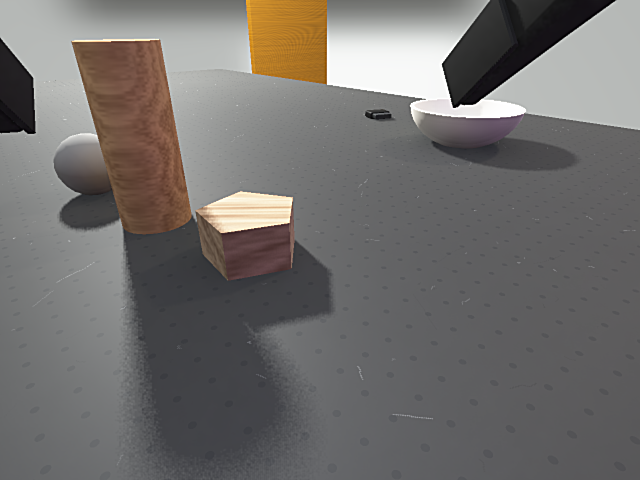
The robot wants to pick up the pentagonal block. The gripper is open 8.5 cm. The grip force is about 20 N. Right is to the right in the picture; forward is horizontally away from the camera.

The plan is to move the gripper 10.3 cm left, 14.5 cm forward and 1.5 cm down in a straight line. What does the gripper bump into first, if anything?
Nothing
